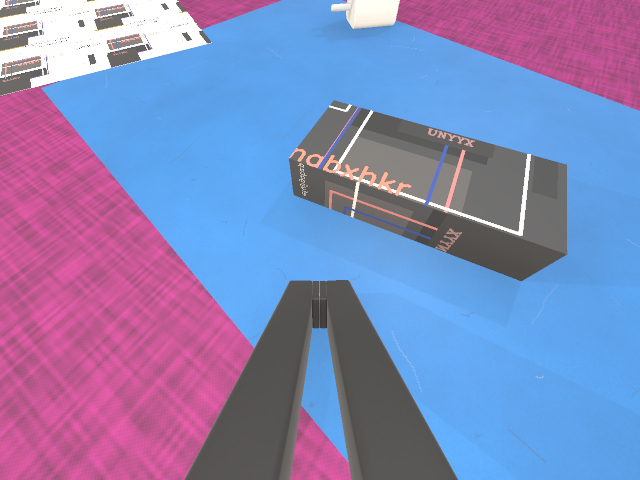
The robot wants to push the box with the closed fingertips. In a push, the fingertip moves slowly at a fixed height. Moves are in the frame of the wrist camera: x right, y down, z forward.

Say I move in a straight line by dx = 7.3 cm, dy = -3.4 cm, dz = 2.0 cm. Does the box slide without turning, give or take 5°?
No.
